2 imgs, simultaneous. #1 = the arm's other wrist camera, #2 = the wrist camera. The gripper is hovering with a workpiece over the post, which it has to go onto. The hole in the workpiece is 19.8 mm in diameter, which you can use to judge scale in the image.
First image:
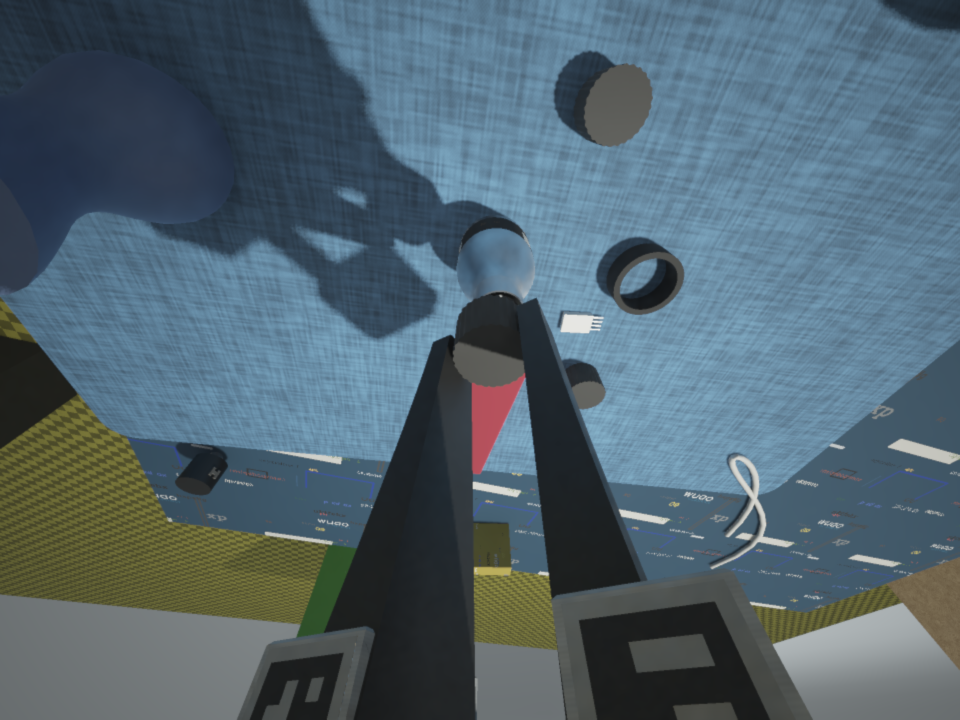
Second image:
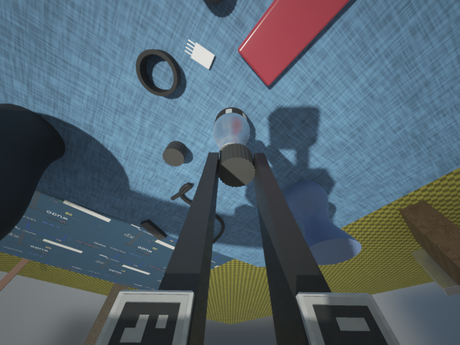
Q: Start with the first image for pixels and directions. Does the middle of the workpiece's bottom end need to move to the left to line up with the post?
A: no
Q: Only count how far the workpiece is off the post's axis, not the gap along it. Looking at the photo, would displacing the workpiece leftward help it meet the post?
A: No
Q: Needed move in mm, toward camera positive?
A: 1.1 mm
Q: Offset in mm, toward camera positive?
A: -1.1 mm
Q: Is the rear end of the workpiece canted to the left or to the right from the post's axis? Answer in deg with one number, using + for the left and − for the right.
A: 0
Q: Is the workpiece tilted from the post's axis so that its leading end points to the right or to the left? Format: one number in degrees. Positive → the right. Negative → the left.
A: 0
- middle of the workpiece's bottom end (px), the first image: (491, 326)
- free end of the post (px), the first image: (498, 315)
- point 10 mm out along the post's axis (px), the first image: (500, 330)
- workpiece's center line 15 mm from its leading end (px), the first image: (492, 352)
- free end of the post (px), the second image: (231, 154)
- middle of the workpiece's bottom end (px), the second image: (235, 158)
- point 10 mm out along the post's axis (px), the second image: (231, 161)
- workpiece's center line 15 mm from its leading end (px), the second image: (236, 170)
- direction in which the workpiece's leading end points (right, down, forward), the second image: [0.01, -0.60, 0.80]
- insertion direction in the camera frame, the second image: [0.01, -0.60, 0.80]
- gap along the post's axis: 5.1 mm
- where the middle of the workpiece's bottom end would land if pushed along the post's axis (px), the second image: (235, 154)
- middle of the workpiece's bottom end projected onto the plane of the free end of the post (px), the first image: (490, 318)
